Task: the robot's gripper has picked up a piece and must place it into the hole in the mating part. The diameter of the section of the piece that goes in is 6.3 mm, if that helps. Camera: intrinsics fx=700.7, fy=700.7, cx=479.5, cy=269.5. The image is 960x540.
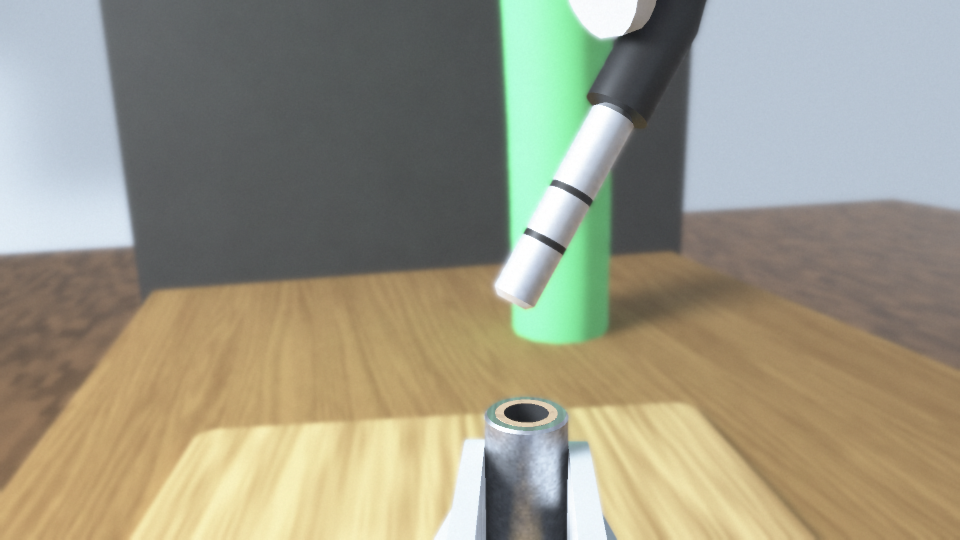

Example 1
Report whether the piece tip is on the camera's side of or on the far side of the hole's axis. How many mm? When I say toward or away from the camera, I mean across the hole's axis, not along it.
camera's side, 1.5 mm
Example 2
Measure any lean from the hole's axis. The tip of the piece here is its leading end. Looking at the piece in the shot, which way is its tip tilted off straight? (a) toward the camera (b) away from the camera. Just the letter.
a
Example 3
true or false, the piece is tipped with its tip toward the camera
true
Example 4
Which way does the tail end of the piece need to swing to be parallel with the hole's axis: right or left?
left
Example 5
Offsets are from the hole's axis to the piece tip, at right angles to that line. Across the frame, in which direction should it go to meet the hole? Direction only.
right
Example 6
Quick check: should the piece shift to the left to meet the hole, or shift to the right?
It should shift to the right.
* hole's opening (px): [526, 412]
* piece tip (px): [511, 302]
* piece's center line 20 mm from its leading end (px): [581, 174]
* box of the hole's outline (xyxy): [503, 403, 548, 422]
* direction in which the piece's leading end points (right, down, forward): [-0.48, 0.88, 0.00]
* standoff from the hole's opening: 17.1 mm
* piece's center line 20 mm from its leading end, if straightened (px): [510, 155]
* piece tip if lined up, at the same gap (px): [526, 299]
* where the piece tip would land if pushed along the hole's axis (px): [511, 417]
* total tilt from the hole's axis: 32 degrees
